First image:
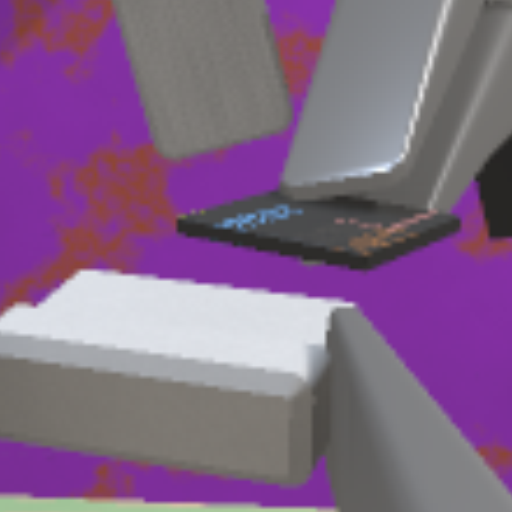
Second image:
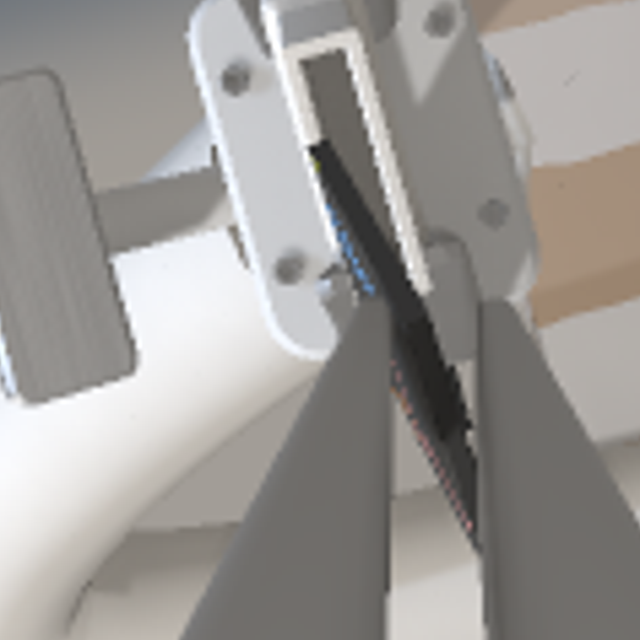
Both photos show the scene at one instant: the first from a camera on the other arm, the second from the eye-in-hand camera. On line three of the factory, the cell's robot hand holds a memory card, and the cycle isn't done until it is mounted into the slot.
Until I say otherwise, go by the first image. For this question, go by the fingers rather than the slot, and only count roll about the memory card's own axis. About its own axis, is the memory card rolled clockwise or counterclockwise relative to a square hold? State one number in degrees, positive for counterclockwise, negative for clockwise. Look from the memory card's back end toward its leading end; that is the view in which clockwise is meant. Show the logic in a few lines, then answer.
Across its leading end, its midline runs from [267, 252] to [268, 234]
Square in the fingers, that would run from [269, 252] to [266, 234]
So it's rolled about 15° counterclockwise
Final answer: 15
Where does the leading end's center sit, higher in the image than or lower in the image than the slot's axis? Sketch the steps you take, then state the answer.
Leading end at [268, 243], slot at [212, 321]
Gap along the axis ≈ 19.8 mm
Pushed straight in, it lands at [214, 302]
Its miss has a component of 19.7 px up in the image
Scale that way ≈ 9.09 px/mm
Offset = 19.7 / 9.09 = 2.2 mm
Final answer: higher
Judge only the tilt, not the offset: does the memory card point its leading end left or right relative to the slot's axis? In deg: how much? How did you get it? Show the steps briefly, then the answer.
Leading end at [268, 243]
30 mm back along its center line: [367, 210]
If it were straight, that would be at [332, 174]
The difference has a component of 37.6 px right
At about 7.58 px/mm, that's 37.6 / 7.58 = 5.0 mm
Its back end leans asin(5.0 / 30) = 10° that way, so its leading end points left
Final answer: left, 10°
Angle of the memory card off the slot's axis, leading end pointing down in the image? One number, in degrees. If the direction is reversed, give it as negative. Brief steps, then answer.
Leading end at [268, 243]
30 mm back along its center line: [367, 210]
If it were straight, that would be at [332, 174]
The difference has a component of 30.6 px down in the image
At about 7.37 px/mm, that's 30.6 / 7.37 = 4.2 mm
Its back end leans asin(4.2 / 30) = 8° that way, so its leading end points up in the image
Final answer: -8
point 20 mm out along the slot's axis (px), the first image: [266, 261]
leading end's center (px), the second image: [352, 249]
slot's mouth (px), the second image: [357, 172]
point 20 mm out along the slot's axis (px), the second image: [374, 242]
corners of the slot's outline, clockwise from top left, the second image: [302, 60], [344, 48], [411, 280], [370, 291]
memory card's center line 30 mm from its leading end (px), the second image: [447, 426]
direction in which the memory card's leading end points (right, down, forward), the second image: [-0.27, -0.41, 0.87]
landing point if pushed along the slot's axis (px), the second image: [337, 179]
